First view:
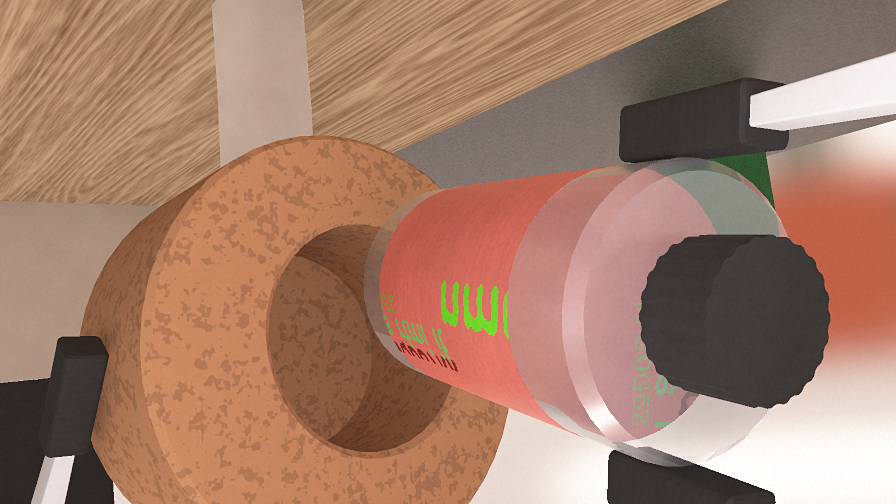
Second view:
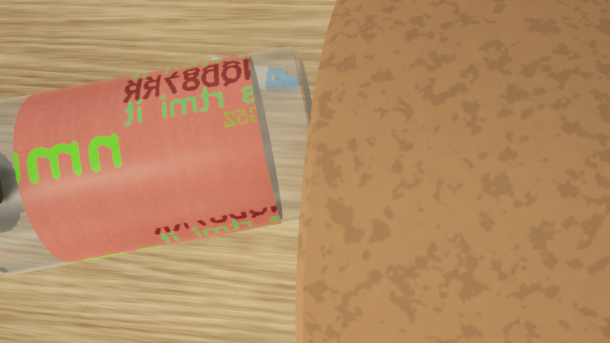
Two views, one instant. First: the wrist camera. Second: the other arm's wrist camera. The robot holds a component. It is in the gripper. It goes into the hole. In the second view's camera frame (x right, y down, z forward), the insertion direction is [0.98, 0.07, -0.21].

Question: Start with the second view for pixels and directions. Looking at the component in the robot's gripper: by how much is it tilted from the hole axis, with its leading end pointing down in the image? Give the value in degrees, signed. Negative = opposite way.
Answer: -14
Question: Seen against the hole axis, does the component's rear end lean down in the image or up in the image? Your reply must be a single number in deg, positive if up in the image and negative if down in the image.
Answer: -14
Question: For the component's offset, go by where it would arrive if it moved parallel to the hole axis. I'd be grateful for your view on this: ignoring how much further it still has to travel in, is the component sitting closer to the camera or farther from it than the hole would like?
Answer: farther
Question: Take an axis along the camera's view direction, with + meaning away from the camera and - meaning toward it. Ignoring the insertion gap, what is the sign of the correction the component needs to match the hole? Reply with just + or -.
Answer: -
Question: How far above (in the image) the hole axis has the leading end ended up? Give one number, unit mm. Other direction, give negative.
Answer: 14
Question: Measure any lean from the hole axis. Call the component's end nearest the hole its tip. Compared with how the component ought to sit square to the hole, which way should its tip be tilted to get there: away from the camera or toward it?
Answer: Toward it
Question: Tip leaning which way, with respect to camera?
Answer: Away from the camera.
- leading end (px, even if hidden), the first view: (449, 282)
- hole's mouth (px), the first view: (375, 334)
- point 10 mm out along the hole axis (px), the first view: (401, 329)
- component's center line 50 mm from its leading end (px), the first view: (570, 297)
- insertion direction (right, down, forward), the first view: [-0.64, 0.19, 0.74]
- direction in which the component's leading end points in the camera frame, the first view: [-0.43, -0.02, 0.90]
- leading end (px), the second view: (313, 130)
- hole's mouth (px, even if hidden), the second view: (347, 188)
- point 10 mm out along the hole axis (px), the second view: (305, 185)
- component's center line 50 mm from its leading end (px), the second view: (122, 166)
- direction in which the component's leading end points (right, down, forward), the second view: [0.98, -0.19, 0.01]
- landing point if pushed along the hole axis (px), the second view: (356, 132)
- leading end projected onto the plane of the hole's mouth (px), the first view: (419, 289)
